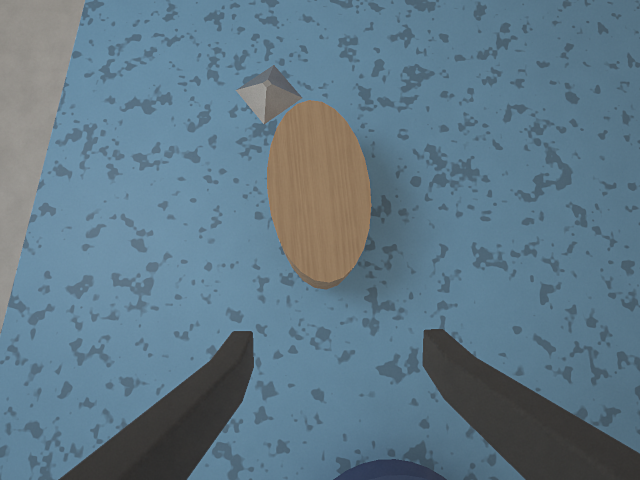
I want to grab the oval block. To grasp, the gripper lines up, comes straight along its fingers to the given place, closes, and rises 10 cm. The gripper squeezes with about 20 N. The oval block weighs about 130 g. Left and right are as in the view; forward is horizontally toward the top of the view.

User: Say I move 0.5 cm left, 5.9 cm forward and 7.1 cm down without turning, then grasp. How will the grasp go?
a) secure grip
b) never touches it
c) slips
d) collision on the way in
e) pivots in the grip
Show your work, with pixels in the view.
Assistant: Open fingertips: (267, 239) and (375, 239)
Their height above the table: 2.7 cm
Way in: clear.
The fingers overlap it by 2.2 cm from their tips.
Width at the pads: 5.3 cm
Once gripped, the pads press on it about 10° from head-on.
Weight: about 130 g
Center of mass: (318, 198)
The pads can hold that.
Answer: a

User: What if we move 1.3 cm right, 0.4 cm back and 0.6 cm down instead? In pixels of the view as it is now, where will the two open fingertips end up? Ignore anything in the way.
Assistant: (288, 359) and (451, 357)
